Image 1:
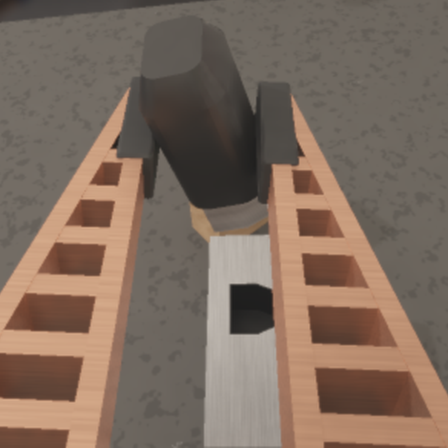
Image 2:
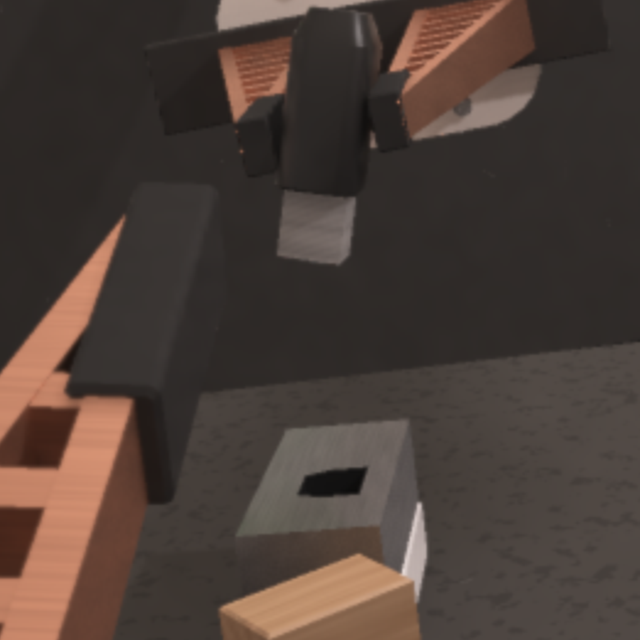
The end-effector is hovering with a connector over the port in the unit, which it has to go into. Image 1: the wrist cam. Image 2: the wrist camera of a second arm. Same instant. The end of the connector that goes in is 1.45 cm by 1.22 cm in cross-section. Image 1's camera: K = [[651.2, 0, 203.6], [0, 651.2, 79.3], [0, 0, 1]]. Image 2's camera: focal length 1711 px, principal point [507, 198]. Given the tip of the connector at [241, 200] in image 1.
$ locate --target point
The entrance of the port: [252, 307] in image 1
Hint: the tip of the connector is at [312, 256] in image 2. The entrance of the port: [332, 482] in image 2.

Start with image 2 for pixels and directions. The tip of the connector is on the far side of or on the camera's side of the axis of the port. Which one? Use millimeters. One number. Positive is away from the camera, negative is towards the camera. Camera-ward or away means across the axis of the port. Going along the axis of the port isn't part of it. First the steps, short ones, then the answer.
Image 2: bottom at [312, 256], port at [332, 482]
Image 1: bottom at [241, 200], port at [252, 307]
Let g be the gap along the axis, d the offset away from image 2's camera, and s the offset to the right in image 2
s ≈ 1.6 mm
In image 2 it looks 43.0 mm out along the axis: 0.94 g + 0.35 d = 43.0
In image 1 it looks 22.3 mm out along the axis: 0.53 g - 0.84 d - 0.14 s = 22.3
Solving: g = 45.1 mm, d = 1.7 mm
Answer: +1.7
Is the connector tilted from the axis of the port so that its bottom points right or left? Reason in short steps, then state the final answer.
Bottom at [312, 256]
30 mm back along its center line: [330, 100]
If it were straight, that would be at [293, 101]
The difference has a component of 37.1 px right
At about 5.31 px/mm, that's 37.1 / 5.31 = 7.0 mm
Its top leans asin(7.0 / 30) = 13° that way, so its bottom points left
Answer: left
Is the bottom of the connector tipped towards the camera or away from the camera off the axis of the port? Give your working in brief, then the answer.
If it were straight, the connector would be seen about 77° from end-on
It's seen about 81° from end-on
Its top leans 81 - 77 = 4° away from the camera, so its bottom points towards the camera
Answer: towards
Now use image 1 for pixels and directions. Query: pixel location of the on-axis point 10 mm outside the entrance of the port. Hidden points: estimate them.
[251, 286]
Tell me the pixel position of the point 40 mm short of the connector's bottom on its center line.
[185, 74]
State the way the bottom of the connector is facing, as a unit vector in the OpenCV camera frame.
[0.29, 0.68, 0.67]
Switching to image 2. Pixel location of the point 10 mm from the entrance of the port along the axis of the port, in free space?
[326, 434]
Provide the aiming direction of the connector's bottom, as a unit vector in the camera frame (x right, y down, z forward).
[-0.13, 0.99, 0.11]
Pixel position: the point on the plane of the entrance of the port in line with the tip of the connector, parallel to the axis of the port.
[340, 478]
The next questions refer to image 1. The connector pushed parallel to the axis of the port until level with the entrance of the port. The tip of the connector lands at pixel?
[248, 314]
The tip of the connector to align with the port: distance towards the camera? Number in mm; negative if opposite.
-1.8
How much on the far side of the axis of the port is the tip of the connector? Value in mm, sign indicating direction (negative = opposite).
-1.8
